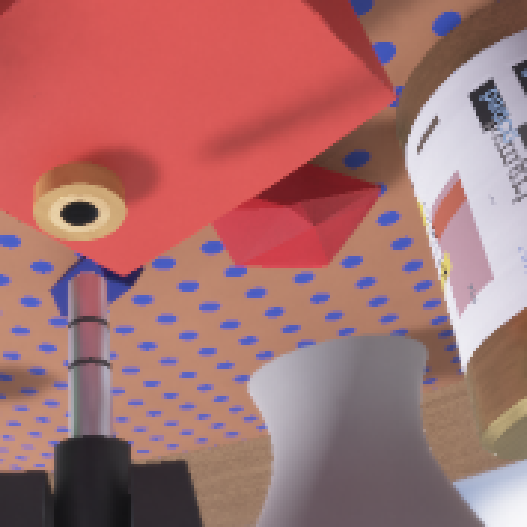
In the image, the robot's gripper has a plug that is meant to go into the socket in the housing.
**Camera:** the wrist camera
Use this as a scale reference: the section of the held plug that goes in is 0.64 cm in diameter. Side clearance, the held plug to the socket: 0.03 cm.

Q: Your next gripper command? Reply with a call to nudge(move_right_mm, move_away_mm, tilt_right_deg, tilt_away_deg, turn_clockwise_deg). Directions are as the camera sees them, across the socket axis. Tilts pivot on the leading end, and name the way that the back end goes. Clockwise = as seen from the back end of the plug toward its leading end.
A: nudge(-1.0, -2.8, 0, 0, 0)

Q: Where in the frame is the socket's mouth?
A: (79, 213)

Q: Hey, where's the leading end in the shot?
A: (87, 279)

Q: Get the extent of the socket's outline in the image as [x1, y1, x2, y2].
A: [59, 201, 99, 226]

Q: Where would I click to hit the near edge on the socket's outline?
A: (79, 201)

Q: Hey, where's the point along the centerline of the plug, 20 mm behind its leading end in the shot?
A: (90, 387)

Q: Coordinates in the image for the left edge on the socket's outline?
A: (59, 214)

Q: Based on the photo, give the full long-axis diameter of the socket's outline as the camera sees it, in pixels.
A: 40

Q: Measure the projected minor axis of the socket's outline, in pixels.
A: 25

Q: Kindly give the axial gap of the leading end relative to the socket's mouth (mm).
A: 12

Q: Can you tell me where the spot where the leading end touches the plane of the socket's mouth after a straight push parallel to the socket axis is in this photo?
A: (85, 223)
